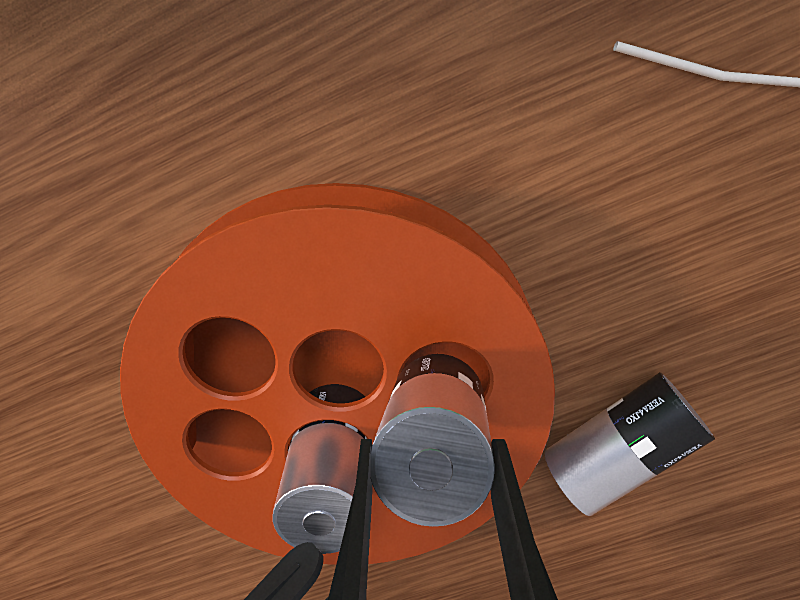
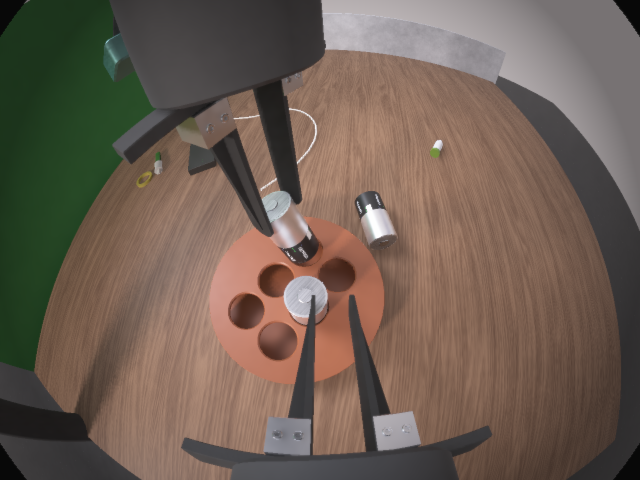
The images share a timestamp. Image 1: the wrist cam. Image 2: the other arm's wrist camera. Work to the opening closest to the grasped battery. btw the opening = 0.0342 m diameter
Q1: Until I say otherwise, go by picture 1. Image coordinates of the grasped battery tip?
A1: x=438, y=397
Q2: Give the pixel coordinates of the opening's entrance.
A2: x=445, y=383
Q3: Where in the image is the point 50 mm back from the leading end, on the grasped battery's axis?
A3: x=432, y=451
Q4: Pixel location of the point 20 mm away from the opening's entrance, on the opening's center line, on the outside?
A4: x=449, y=416
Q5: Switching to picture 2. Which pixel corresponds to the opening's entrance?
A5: x=304, y=249
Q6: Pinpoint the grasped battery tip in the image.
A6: x=302, y=248
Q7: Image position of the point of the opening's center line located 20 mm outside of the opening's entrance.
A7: x=302, y=239
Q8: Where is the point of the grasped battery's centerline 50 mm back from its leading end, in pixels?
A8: x=277, y=215
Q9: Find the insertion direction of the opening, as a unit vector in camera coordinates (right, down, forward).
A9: [0.02, 0.50, 0.86]
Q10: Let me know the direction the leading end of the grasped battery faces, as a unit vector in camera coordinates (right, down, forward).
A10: [0.34, 0.55, 0.77]
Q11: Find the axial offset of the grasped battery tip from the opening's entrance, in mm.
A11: 8 mm
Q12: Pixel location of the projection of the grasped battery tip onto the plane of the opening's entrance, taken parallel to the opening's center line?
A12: x=303, y=252
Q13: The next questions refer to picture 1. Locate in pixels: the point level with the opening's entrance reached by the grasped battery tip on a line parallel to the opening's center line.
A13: x=436, y=384
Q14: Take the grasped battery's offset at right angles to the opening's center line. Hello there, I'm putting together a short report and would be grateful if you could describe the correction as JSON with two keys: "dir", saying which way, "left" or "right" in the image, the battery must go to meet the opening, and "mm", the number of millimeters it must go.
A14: {"dir": "right", "mm": 3}
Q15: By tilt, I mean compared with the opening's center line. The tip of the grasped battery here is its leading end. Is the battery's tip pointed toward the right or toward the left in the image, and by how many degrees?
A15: Toward the right, 3°
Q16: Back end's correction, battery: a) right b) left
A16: a
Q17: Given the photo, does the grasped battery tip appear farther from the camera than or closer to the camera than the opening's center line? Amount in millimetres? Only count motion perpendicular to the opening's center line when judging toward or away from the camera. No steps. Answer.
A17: 0 mm
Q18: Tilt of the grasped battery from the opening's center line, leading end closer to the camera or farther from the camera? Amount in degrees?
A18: Farther, 19 degrees
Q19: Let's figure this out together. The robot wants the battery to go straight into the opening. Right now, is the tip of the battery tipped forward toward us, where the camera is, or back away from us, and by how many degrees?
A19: Back away from us, 19 degrees.
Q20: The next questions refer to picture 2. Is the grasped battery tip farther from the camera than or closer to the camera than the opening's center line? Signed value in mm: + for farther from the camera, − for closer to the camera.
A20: -3
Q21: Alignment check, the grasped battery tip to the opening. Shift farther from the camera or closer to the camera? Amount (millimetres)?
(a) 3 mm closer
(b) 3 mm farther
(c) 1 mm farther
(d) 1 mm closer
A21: b
